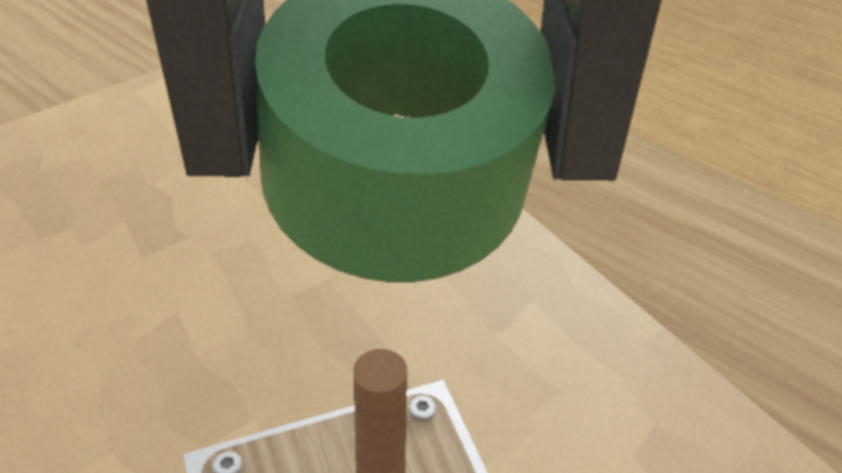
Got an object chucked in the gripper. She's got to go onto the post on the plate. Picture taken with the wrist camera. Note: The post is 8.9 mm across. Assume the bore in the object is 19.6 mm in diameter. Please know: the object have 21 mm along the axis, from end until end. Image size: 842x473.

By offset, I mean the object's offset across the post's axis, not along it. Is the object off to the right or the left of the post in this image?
The right
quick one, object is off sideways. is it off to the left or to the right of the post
to the right
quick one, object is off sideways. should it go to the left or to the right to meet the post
to the left
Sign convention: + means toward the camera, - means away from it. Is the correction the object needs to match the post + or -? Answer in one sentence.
The correction is -.
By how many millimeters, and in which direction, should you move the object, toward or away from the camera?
5 mm away from the camera
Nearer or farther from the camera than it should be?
nearer
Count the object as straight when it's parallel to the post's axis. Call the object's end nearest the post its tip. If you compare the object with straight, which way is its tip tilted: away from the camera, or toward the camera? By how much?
Away from the camera, 13 degrees
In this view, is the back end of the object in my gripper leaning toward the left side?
No
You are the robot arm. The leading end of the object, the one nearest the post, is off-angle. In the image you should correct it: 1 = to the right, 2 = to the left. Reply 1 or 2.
1
